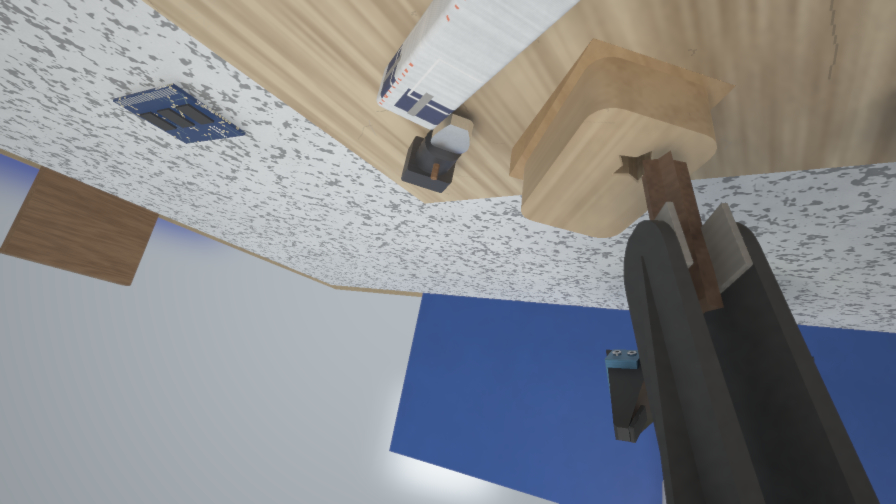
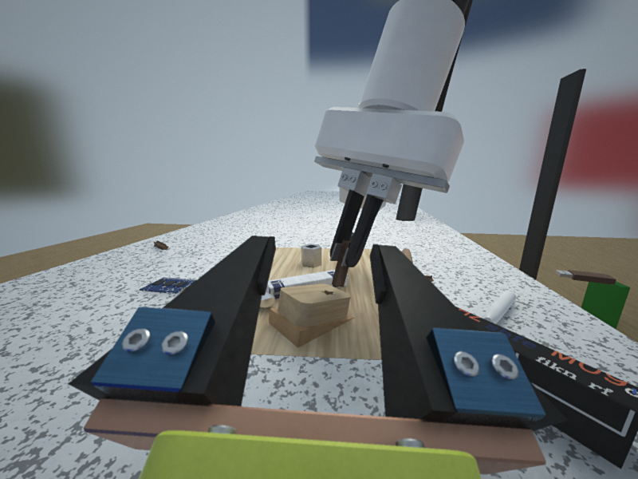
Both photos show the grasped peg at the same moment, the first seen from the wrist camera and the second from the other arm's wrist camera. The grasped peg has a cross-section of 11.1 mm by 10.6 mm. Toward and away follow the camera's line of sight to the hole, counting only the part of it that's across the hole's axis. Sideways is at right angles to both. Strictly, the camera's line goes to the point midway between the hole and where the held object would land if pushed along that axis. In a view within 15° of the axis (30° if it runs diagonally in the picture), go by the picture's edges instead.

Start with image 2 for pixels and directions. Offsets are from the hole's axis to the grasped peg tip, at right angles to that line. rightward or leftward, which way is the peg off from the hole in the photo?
rightward

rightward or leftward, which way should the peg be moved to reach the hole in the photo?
leftward

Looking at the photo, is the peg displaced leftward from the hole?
No

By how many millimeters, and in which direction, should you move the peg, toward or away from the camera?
5.9 mm toward the camera

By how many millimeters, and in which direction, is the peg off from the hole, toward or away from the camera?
5.9 mm away from the camera

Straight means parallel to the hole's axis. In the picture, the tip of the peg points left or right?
left
